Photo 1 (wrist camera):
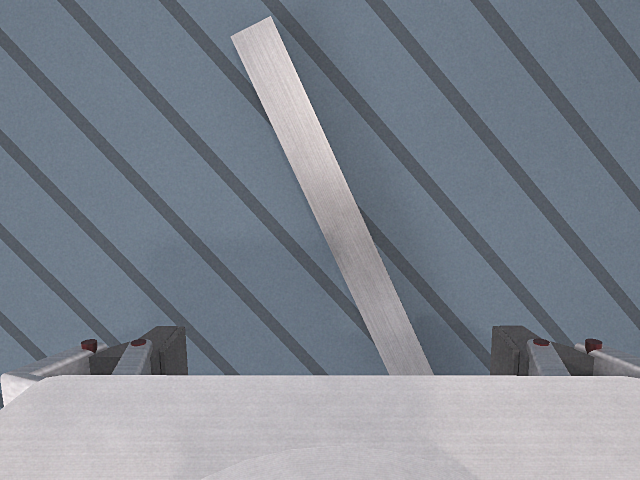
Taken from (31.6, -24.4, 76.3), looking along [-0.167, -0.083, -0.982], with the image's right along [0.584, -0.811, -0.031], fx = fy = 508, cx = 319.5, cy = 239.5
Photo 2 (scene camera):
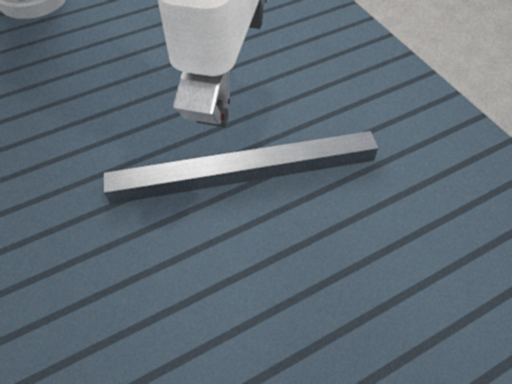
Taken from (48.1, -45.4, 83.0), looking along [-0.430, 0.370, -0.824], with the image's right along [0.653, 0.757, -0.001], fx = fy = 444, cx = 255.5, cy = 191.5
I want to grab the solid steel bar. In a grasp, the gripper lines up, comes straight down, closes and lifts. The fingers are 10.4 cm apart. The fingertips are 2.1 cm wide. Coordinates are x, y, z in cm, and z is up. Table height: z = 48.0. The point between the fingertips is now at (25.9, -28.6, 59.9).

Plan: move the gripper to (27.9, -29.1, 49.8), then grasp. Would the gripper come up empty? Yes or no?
Yes

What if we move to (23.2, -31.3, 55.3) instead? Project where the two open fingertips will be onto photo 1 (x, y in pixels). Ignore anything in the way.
(233, 390) and (468, 391)

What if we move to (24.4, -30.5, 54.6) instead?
(237, 354) and (467, 354)

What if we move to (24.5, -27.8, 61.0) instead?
(134, 385) and (453, 385)

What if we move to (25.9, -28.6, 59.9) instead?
(188, 353) and (491, 353)

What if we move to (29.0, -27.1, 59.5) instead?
(201, 255) and (511, 253)

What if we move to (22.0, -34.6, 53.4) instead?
(282, 429) and (495, 430)

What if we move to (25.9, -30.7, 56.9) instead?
(249, 352) and (507, 352)
